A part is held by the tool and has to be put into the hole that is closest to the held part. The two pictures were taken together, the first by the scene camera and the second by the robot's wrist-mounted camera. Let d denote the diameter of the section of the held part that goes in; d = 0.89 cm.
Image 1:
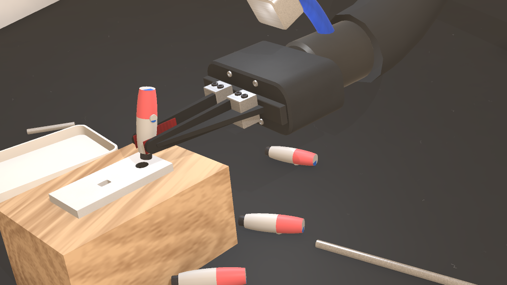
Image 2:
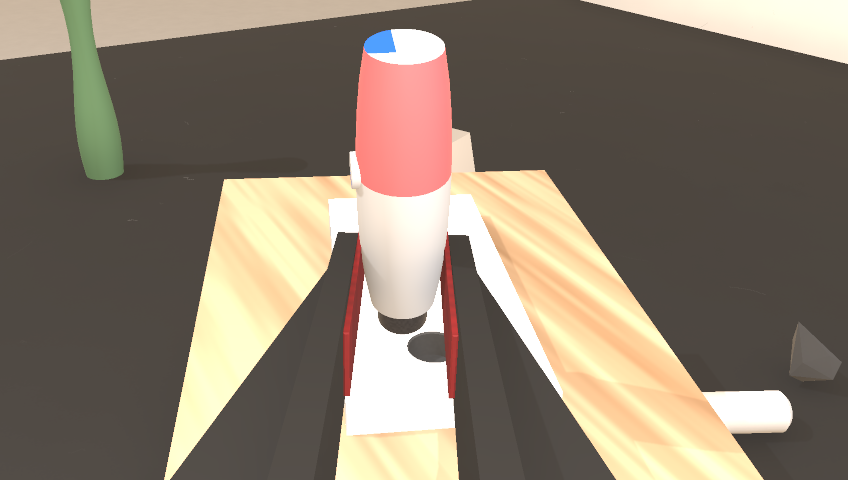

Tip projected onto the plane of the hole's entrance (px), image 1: [147, 166]
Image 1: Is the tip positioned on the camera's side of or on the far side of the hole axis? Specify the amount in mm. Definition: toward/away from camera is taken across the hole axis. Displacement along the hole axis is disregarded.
4.8 mm to the camera's side
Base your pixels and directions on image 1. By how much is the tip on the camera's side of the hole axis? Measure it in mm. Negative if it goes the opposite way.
+4.8
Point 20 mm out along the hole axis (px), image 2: [437, 254]
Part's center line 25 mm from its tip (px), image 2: [403, 207]
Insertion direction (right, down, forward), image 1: [0.09, 0.90, 0.43]
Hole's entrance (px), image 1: [141, 165]
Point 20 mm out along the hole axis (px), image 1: [137, 141]
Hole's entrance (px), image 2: [433, 346]
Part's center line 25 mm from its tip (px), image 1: [146, 126]
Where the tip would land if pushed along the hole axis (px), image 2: [401, 350]
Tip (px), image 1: [146, 158]
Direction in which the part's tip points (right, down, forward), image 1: [-0.07, 0.94, 0.33]
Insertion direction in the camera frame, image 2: [-0.03, 0.88, 0.47]
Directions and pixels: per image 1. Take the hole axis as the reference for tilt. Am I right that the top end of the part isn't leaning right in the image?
No
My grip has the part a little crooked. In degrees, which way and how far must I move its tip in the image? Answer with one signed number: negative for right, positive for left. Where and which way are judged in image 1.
-10°
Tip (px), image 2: [402, 317]
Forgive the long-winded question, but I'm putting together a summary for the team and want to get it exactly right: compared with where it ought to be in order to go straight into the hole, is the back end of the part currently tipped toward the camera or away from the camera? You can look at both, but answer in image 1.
Away
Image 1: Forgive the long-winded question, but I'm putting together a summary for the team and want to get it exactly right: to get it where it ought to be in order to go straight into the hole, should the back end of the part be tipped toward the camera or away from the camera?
Toward
